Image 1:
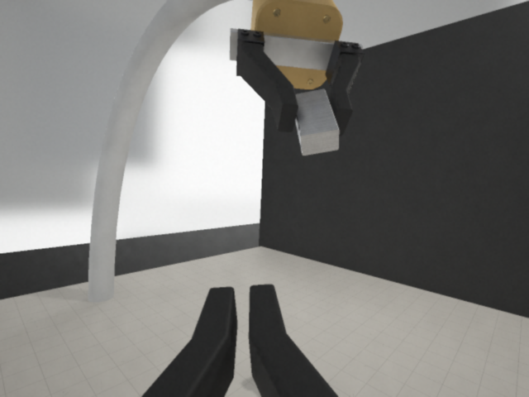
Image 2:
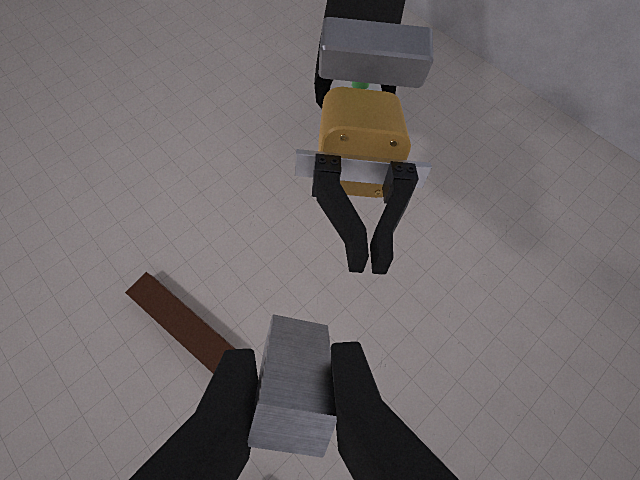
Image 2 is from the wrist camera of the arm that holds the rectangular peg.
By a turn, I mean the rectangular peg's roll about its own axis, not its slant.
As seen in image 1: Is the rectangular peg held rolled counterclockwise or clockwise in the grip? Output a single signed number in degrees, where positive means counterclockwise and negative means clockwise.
17.6
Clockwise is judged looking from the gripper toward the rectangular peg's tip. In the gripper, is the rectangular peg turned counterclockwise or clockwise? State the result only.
Clockwise
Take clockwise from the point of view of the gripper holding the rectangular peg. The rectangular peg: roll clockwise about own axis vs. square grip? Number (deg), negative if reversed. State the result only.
17.6
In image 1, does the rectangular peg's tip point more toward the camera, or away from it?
Toward
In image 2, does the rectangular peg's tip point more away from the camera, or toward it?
Away
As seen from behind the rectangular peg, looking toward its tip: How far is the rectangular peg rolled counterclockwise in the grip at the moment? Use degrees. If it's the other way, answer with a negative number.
-17.6
